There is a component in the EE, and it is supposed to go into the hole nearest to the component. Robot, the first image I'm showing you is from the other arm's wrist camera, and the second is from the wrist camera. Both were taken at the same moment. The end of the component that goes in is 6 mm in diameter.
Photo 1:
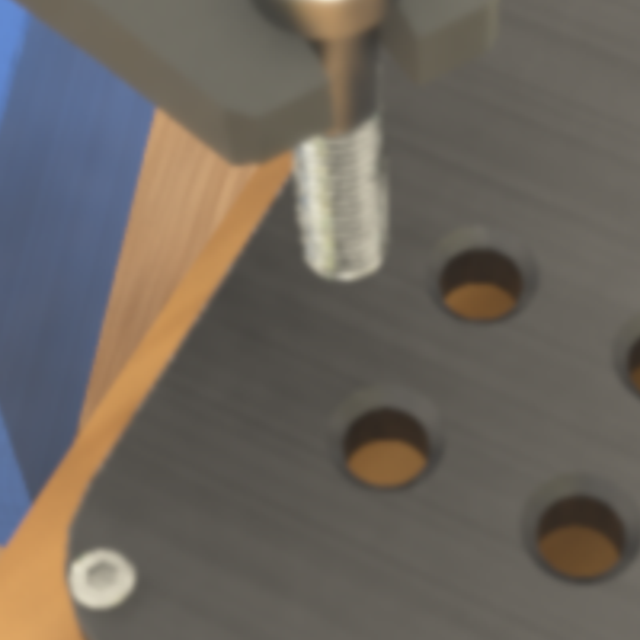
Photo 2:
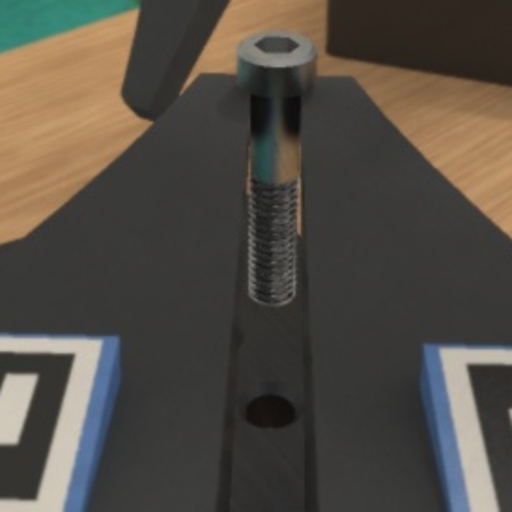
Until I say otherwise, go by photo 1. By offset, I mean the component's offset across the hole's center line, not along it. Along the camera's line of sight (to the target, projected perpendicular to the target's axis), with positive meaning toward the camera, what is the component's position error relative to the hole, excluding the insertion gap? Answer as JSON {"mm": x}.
{"mm": -4.2}

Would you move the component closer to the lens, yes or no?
Yes

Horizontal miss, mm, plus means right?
-2.3 mm

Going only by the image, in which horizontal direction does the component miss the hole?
Leftward

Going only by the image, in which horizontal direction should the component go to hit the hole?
Rightward
